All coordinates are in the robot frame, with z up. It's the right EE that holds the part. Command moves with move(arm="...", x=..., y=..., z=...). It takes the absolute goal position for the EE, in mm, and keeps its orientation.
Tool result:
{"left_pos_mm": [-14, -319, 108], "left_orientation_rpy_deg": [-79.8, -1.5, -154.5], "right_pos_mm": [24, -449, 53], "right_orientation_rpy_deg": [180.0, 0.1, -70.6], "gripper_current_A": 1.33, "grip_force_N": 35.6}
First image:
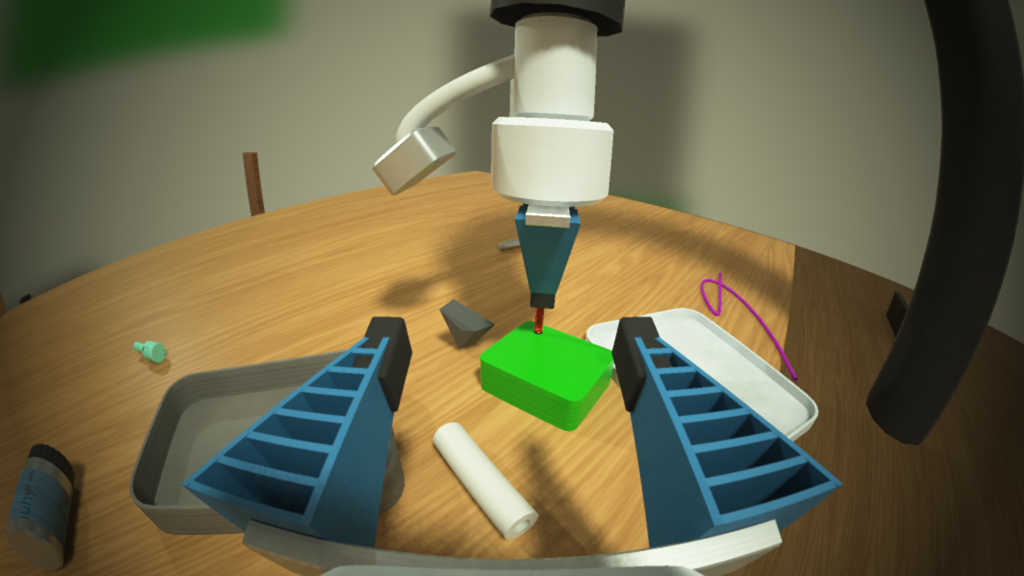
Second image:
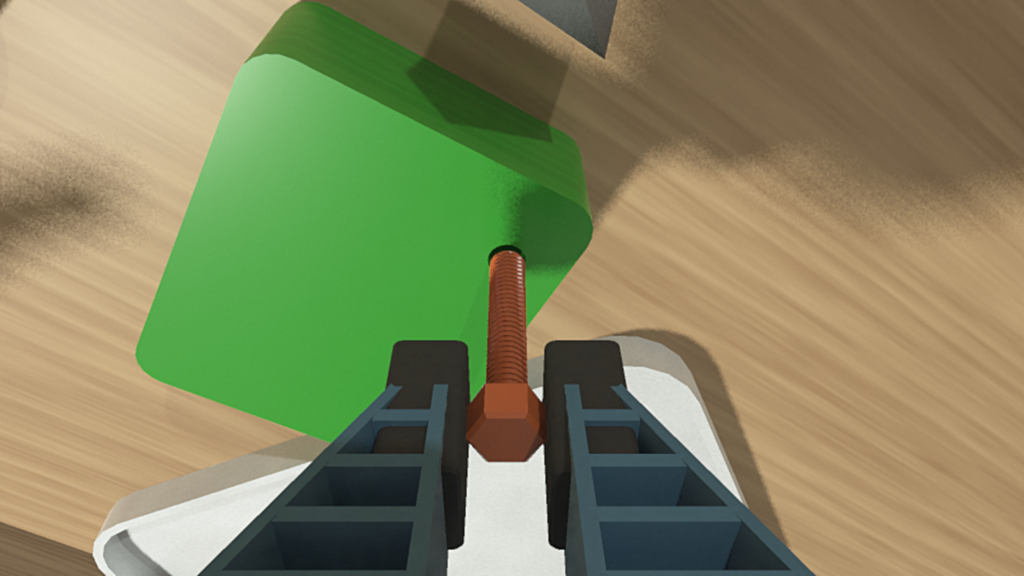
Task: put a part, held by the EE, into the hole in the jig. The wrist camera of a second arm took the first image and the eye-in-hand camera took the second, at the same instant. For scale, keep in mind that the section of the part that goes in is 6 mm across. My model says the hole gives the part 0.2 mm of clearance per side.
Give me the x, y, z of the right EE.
[24, -449, 53]
